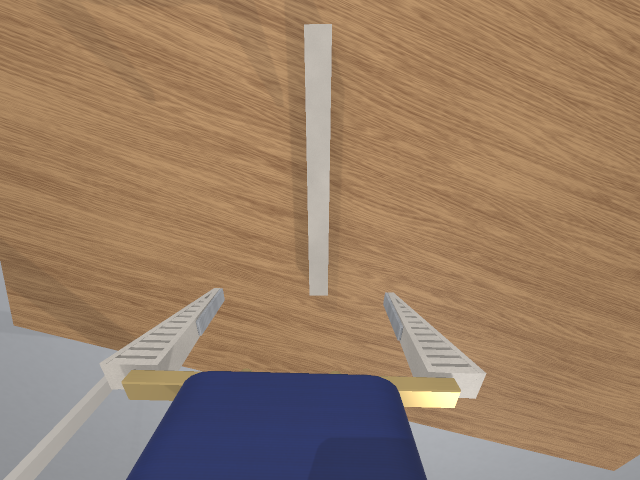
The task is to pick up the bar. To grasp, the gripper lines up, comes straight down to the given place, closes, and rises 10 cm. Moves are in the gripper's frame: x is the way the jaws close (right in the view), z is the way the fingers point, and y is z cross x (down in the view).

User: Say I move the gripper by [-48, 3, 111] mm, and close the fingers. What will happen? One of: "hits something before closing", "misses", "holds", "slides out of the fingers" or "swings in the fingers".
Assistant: hits something before closing
